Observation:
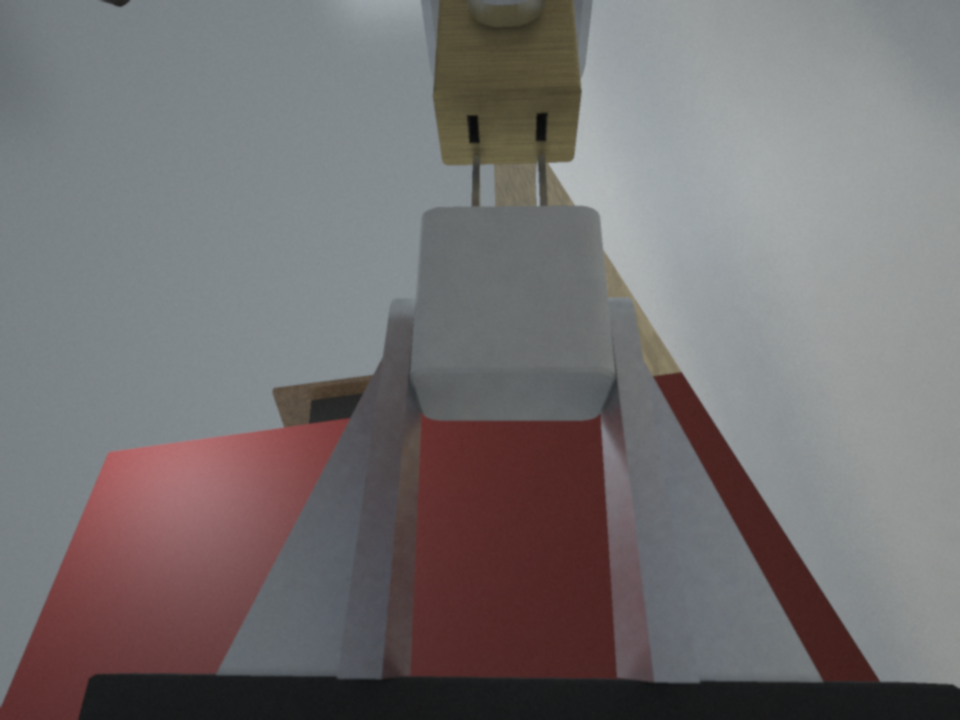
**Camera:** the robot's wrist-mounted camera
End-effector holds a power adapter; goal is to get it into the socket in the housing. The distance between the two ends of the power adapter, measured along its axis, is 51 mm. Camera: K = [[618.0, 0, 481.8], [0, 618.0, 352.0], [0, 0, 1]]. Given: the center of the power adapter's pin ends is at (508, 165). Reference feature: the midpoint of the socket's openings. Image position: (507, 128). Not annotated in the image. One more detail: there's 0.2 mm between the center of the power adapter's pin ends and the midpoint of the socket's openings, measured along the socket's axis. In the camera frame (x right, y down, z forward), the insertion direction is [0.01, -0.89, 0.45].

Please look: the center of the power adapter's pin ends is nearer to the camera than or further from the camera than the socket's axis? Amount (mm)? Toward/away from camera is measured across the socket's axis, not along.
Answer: further, 9.3 mm
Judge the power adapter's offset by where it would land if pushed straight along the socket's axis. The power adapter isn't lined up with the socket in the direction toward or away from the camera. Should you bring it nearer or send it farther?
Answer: Nearer
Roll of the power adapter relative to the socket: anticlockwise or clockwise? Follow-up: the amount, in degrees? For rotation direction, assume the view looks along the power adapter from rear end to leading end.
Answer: clockwise, 1°
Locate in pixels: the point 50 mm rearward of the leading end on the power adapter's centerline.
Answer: (511, 395)
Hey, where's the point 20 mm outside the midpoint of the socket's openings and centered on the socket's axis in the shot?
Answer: (508, 212)
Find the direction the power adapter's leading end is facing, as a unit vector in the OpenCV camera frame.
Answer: [0.01, -0.89, 0.45]
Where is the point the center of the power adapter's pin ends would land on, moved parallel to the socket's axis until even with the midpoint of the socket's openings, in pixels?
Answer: (508, 164)
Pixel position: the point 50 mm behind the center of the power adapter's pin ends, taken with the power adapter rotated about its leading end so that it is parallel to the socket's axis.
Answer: (511, 395)
